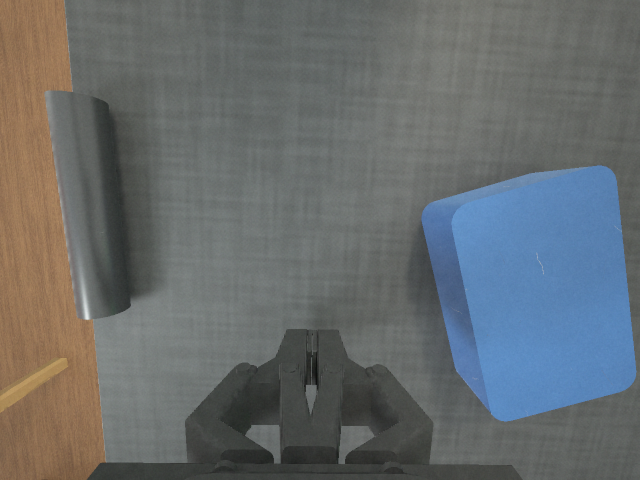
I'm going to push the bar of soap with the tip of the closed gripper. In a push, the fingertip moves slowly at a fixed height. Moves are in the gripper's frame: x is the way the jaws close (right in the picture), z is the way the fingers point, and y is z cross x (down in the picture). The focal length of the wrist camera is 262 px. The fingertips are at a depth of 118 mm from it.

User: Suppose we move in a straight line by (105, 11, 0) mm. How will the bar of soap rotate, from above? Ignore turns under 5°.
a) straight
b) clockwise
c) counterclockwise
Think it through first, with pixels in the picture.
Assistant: The push goes from (312, 344) to (538, 369).
In the picture, it goes mostly right.
The center of mass is at (521, 291). Projected to the push's height, it's at (517, 289).
The push's line passes below the center of mass.
Pushing right, below the center of mass, turns it counterclockwise.
Answer: c

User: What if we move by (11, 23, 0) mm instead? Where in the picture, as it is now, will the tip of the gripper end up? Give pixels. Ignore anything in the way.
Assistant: (334, 390)

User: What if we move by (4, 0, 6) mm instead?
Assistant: (321, 337)

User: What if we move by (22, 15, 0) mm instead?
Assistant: (360, 374)
